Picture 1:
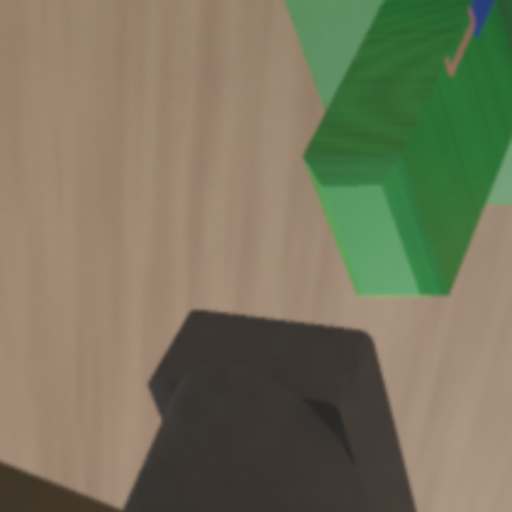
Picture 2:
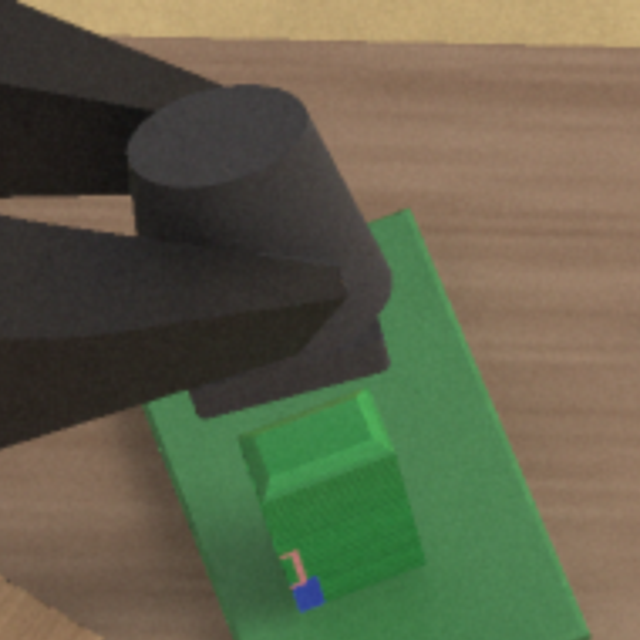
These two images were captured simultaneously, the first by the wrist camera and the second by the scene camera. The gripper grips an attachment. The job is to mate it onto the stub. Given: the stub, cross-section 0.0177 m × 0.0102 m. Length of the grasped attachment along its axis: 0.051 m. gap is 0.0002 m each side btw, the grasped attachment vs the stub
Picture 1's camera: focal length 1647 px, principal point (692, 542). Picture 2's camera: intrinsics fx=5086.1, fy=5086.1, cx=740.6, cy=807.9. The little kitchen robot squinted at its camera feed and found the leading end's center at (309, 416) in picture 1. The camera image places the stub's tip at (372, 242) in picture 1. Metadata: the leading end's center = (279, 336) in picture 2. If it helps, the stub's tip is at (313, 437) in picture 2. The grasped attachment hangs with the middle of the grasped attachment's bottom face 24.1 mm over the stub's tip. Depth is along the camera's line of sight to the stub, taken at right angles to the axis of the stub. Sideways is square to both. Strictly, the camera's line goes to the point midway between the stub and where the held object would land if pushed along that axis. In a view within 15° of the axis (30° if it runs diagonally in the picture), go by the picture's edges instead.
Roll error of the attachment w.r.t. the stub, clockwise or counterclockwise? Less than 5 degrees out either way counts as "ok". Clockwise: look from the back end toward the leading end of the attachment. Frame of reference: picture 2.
Clockwise

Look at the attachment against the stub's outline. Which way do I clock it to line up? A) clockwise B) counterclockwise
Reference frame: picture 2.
B
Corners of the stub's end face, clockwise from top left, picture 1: (321, 186), (381, 185), (420, 294), (363, 294)
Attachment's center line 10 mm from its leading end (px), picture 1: (268, 500)

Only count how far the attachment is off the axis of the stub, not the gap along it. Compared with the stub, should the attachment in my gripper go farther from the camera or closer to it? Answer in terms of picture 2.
It should go closer to the camera.

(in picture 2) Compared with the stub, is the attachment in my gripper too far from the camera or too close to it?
It's too far from the camera.
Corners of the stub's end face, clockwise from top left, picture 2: (253, 436), (356, 397), (373, 438), (270, 477)

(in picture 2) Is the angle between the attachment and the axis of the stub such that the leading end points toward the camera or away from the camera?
Away

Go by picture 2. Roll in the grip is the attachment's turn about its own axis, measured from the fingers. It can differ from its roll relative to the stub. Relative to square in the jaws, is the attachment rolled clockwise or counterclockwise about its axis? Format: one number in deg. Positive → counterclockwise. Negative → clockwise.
-6

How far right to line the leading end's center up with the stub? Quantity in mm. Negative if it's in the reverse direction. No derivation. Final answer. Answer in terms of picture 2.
0.2
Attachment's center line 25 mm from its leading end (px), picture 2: (250, 242)
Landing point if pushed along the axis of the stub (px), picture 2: (307, 426)
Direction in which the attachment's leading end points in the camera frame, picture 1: [0.21, -0.76, 0.61]
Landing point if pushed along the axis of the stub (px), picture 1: (388, 241)
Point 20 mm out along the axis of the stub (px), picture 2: (290, 363)
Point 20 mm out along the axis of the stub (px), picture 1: (306, 384)

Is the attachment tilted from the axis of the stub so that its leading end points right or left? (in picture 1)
Right
